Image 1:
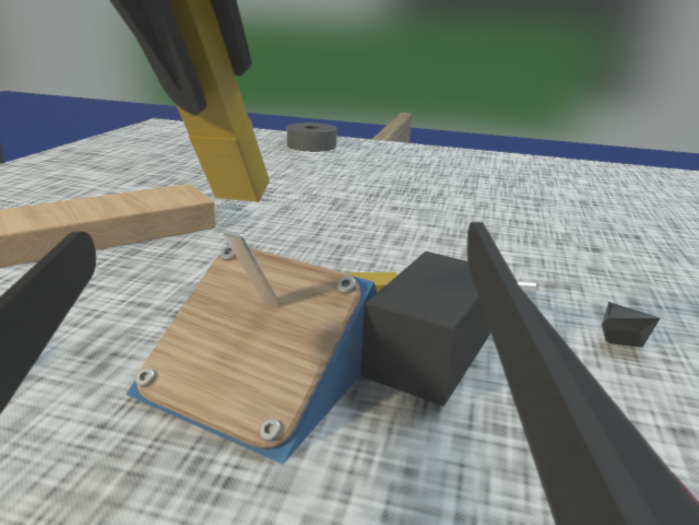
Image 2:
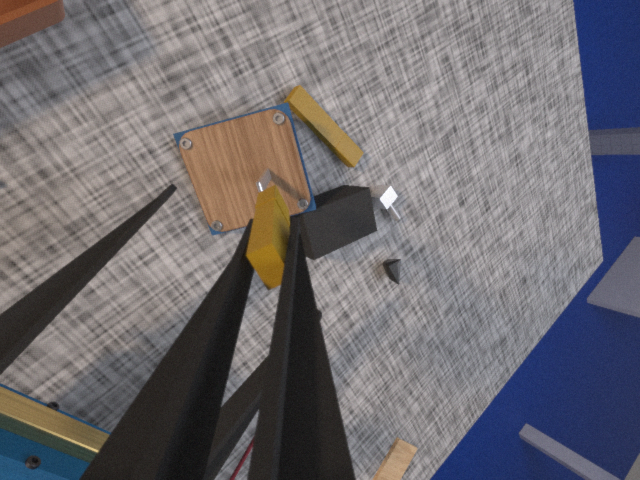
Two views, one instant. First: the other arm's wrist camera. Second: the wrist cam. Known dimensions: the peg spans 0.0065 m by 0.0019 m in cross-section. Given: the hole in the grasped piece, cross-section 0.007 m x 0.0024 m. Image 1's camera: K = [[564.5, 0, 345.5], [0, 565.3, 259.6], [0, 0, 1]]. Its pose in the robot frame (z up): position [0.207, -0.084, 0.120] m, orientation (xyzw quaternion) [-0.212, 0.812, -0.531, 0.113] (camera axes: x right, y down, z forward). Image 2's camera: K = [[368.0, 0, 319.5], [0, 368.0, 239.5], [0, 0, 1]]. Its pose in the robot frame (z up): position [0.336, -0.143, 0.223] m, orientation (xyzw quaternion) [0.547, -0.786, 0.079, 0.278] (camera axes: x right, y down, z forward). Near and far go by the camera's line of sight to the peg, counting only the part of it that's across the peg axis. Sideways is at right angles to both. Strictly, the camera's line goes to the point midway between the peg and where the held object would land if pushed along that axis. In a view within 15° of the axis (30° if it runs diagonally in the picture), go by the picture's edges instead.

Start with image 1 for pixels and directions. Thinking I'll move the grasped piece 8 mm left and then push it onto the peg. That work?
No. Swing the grasped piece's rear end 4.9° left, pivoting on its leading end. Roll it 10.6° clockwise, as seen from its rear end. Then make that move, and push it straight on.
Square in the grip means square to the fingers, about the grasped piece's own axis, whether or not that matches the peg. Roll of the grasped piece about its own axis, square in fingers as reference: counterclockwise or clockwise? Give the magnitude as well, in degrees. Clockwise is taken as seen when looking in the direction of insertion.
counterclockwise, 23.2°
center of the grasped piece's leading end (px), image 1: x=242, y=189
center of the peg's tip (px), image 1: x=232, y=233
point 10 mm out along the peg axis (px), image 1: x=218, y=210
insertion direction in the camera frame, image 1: [0.21, 0.59, 0.78]
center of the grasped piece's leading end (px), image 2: x=273, y=201
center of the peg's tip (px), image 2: x=259, y=188
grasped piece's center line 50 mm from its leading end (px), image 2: x=271, y=245
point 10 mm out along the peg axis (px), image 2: x=256, y=193
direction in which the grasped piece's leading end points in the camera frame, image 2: [-0.10, -0.38, 0.92]
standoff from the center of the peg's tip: 13 mm
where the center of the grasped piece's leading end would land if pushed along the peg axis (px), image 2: x=276, y=195
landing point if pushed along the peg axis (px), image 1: x=257, y=219
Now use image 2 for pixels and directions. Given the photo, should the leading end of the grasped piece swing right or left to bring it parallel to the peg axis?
right
